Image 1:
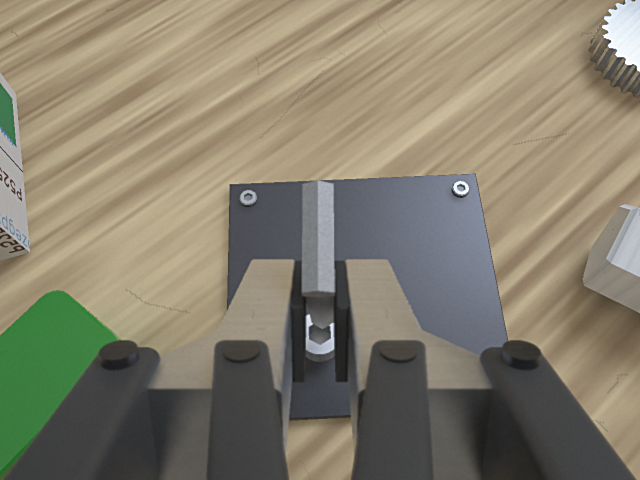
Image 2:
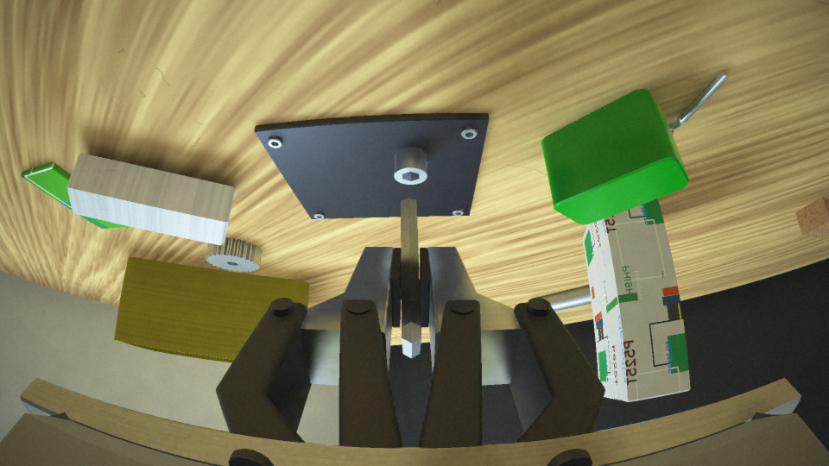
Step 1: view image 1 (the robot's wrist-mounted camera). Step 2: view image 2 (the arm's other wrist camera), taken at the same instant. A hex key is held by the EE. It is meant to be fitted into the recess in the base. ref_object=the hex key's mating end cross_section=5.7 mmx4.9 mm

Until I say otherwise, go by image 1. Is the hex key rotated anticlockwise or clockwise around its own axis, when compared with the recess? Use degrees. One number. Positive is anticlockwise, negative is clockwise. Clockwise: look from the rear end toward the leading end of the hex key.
-3
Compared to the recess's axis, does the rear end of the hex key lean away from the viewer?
No
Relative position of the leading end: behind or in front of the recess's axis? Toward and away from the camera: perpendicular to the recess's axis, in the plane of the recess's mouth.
Behind
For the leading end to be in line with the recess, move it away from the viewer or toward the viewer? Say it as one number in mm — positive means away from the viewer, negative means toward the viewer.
-1.2
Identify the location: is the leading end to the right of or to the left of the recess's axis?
Right
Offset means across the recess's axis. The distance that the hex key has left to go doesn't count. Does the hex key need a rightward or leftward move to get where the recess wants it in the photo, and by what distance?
Leftward, 0.6 mm
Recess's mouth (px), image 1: (319, 332)
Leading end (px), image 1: (322, 316)
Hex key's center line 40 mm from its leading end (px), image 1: (318, 278)
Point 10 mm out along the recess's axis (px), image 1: (319, 320)
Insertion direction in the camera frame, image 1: [0.00, 0.42, 0.91]
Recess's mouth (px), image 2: (410, 176)
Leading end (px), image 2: (408, 202)
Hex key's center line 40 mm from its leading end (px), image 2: (411, 327)
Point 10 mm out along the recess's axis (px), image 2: (410, 204)
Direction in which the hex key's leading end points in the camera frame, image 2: [-0.02, -0.85, 0.52]
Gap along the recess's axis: 8.6 mm
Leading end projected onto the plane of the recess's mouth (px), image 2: (408, 178)
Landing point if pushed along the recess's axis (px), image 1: (322, 327)
